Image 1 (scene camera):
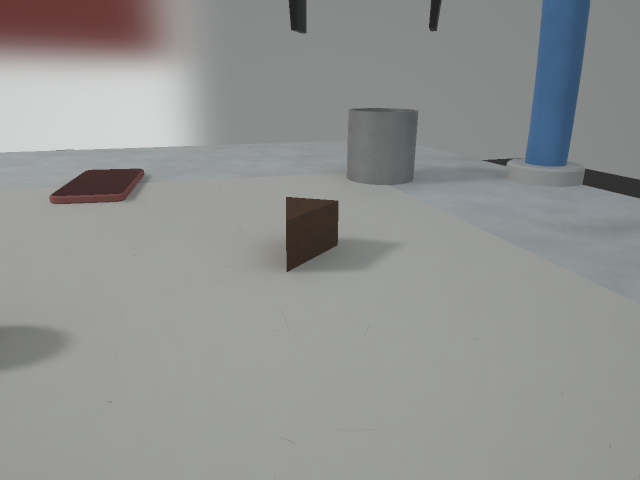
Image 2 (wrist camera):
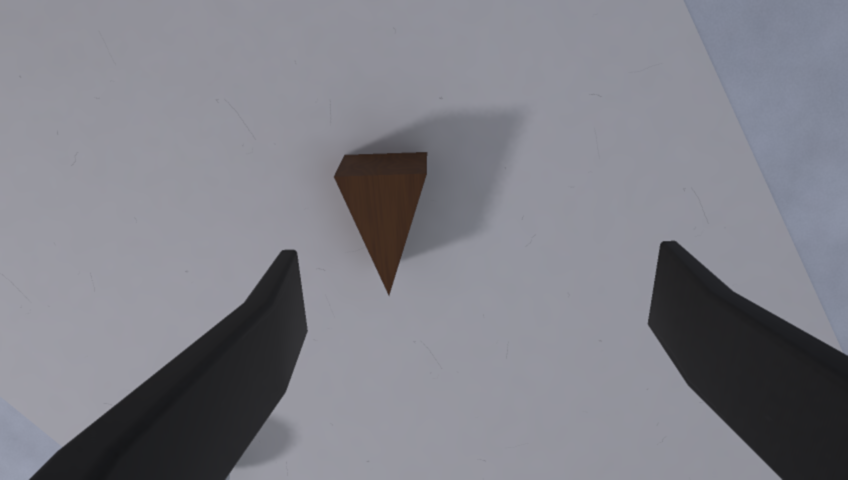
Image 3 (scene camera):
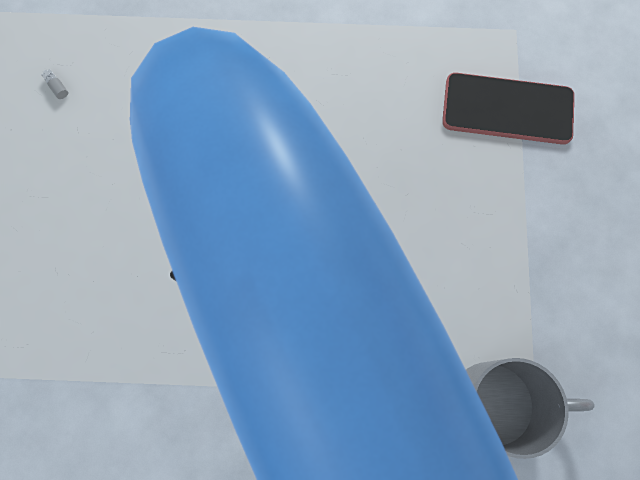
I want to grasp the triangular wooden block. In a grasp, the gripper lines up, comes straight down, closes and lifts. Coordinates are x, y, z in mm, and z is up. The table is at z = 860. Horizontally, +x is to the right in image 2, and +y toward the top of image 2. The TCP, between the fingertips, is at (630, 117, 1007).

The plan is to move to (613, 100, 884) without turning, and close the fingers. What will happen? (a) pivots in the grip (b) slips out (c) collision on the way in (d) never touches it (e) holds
e

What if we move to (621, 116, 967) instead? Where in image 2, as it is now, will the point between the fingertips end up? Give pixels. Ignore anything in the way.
(439, 228)

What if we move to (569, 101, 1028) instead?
(202, 401)

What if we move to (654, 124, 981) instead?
(561, 221)

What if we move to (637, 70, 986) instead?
(490, 389)

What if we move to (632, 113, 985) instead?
(480, 263)

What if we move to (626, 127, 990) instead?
(458, 223)

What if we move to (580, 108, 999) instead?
(282, 304)

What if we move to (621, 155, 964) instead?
(439, 97)
